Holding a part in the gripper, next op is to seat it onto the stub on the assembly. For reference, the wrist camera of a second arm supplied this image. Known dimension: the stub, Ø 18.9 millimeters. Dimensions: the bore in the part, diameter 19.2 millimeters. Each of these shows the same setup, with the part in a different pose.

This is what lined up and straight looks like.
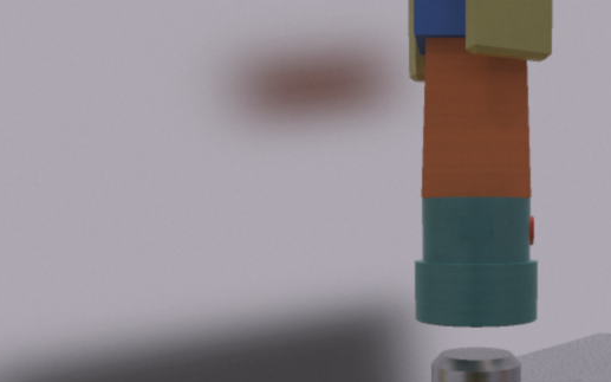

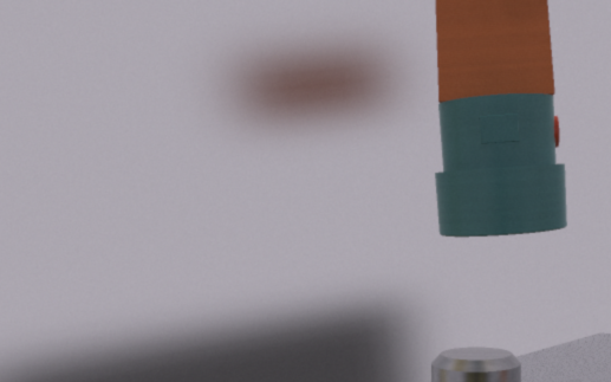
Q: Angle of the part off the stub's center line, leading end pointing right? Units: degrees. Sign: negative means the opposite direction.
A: 3.7
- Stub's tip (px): (476, 353)
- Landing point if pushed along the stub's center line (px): (502, 356)

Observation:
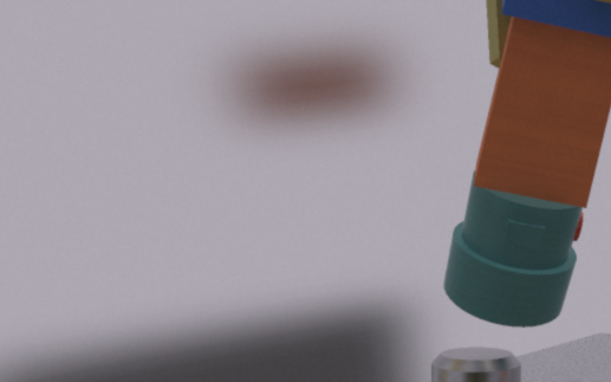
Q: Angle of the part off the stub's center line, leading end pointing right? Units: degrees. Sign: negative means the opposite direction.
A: -11.2
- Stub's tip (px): (476, 353)
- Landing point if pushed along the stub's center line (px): (502, 351)

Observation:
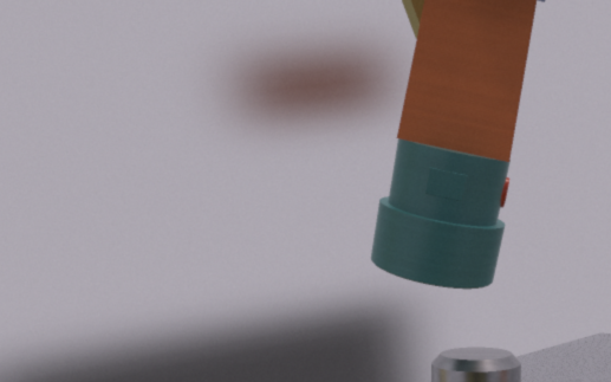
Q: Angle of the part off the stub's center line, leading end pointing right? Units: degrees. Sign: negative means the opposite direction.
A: -11.2
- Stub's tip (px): (476, 353)
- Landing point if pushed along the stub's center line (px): (433, 353)

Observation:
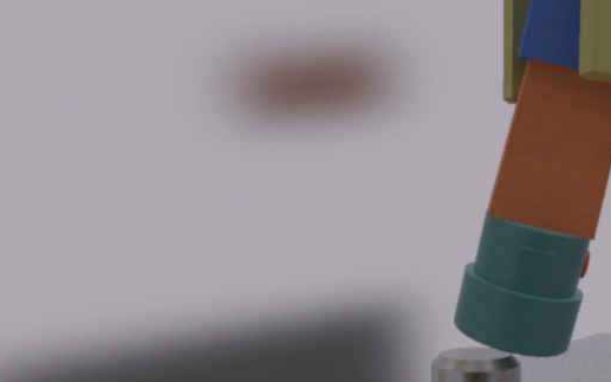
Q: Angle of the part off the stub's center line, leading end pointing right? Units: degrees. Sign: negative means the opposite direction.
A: -12.8
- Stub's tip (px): (476, 353)
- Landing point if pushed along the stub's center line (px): (510, 349)

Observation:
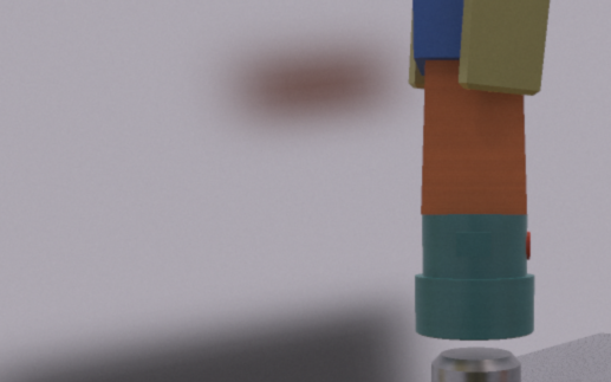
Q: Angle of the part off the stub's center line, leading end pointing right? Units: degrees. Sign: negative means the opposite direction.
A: 0.0
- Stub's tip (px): (476, 353)
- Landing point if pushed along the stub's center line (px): (474, 350)

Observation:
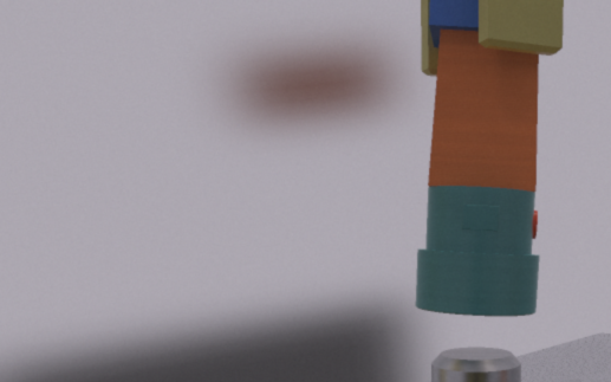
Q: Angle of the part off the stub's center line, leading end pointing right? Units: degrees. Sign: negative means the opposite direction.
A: -2.9
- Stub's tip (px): (476, 353)
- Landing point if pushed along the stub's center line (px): (475, 351)

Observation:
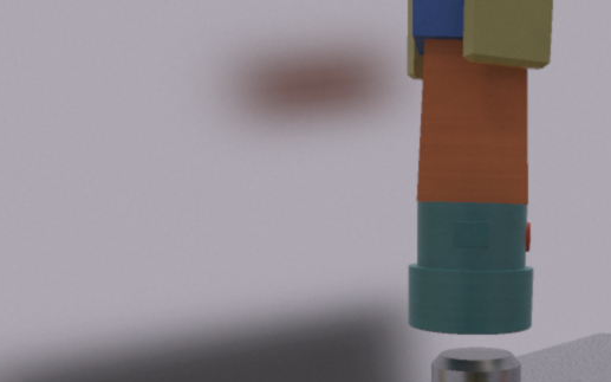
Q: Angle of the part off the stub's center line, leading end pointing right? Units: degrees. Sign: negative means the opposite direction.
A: -1.4
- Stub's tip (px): (476, 353)
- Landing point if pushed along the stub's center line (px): (469, 355)
